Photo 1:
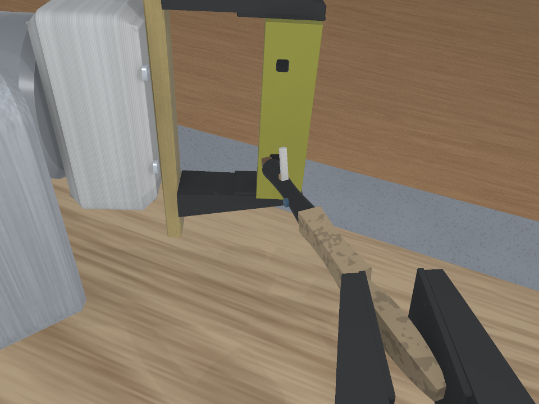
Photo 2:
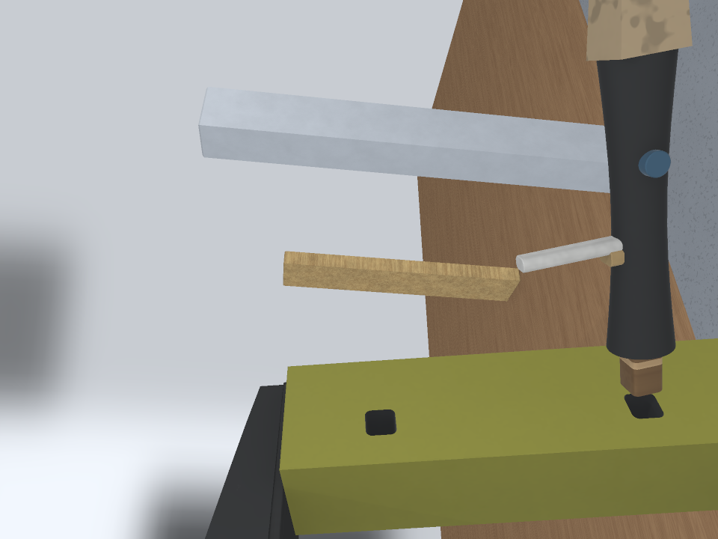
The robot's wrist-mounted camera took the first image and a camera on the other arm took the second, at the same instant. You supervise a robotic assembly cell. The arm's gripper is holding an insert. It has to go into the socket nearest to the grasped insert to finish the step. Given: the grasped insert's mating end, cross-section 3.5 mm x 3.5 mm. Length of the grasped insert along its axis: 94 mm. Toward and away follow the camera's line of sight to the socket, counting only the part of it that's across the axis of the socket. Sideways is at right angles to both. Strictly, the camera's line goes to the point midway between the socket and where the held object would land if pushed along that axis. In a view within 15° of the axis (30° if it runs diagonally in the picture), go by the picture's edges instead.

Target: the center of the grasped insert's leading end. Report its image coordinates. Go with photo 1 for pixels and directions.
[266, 161]
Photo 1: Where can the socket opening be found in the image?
[275, 158]
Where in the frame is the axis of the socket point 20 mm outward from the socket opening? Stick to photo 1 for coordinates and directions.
[275, 191]
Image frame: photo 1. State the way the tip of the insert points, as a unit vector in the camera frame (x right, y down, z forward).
[-0.32, -0.50, 0.80]
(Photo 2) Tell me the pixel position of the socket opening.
[643, 405]
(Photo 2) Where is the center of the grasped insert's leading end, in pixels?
[640, 387]
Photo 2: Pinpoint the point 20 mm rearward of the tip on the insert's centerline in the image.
[638, 223]
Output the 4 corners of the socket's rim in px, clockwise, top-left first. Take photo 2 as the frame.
[622, 394], [652, 392], [666, 417], [634, 419]
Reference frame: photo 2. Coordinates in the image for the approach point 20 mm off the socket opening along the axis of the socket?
[687, 287]
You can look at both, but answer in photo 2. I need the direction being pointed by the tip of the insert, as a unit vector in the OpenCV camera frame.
[0.17, 0.93, 0.34]
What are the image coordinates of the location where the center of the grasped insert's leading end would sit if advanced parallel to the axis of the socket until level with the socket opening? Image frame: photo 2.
[625, 428]
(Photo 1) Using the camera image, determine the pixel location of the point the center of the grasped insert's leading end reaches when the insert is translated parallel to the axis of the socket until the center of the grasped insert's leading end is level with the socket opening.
[266, 149]
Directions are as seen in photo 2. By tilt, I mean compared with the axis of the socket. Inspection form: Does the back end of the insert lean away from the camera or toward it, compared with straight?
The back end leans 12° away from the camera.
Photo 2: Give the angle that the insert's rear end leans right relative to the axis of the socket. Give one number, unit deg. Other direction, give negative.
-16
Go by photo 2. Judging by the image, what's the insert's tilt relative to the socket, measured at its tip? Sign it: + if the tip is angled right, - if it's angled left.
16°
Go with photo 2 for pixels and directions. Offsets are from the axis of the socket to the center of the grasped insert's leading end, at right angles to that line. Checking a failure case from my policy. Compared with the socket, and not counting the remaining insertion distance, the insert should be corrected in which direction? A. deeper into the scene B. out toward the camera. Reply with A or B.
A
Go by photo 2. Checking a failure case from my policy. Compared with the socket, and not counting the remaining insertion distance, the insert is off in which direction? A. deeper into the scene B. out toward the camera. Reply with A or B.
B
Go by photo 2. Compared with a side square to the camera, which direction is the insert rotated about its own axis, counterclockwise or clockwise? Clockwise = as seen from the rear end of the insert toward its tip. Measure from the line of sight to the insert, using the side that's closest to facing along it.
counterclockwise
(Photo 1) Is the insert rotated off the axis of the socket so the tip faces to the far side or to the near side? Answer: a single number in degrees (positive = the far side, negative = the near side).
5
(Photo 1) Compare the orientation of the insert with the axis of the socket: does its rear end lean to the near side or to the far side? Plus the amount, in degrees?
5° to the near side
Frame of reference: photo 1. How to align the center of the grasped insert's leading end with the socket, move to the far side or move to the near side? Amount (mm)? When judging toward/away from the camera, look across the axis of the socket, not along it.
3.8 mm to the far side
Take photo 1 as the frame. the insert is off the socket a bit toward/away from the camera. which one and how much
toward, 3.8 mm
